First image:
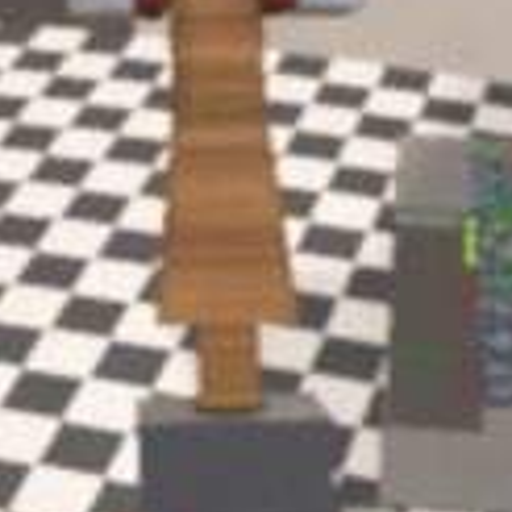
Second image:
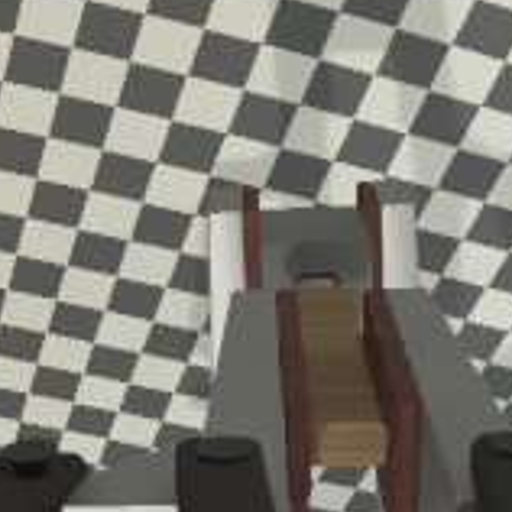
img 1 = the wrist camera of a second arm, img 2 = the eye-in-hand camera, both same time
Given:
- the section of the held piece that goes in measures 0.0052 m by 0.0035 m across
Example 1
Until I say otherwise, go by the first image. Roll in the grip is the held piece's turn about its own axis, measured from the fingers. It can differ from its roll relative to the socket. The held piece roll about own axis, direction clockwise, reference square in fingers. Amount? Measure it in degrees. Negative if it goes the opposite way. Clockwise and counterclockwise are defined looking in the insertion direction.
0

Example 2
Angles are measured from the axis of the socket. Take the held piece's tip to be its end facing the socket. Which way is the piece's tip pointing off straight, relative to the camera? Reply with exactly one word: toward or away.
toward

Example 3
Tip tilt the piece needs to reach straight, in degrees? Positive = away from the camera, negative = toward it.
+2°

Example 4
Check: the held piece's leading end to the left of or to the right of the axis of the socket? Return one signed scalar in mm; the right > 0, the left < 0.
0
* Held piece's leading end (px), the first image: [229, 405]
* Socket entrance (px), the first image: [229, 407]
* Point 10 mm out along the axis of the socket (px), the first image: [226, 288]
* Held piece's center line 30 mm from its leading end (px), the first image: [216, 45]
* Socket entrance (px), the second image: [317, 289]
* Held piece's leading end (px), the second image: [317, 290]
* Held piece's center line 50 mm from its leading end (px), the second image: [339, 403]
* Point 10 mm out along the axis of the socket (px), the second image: [321, 309]
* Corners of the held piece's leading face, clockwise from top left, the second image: [299, 279], [335, 278], [335, 302], [299, 302]
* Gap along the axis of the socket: 0 mm
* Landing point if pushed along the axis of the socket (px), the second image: [317, 290]
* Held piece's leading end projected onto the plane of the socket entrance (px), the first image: [229, 407]
